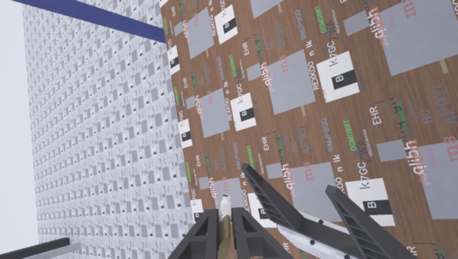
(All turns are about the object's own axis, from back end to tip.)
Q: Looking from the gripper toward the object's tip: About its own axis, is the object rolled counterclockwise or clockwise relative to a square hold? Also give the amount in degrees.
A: clockwise, 17°

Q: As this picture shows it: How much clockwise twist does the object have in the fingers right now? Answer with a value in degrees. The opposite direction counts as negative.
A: 17

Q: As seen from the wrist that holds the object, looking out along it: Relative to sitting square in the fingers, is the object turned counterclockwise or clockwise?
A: clockwise
